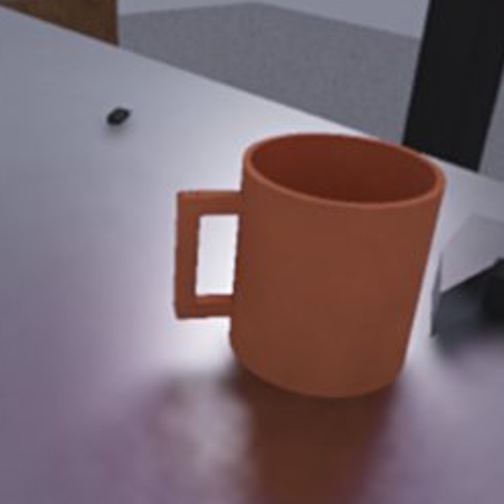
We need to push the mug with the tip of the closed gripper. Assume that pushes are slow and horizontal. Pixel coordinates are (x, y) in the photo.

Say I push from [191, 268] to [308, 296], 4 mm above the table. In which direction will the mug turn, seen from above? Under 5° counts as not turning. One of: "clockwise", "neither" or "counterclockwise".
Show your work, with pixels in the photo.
In the photo, it goes mostly right.
The center of mass is at [313, 272]. Projected to the push's height, it's at [305, 333].
The push's line passes above the center of mass.
Pushing right, above the center of mass, turns it clockwise.
Answer: clockwise
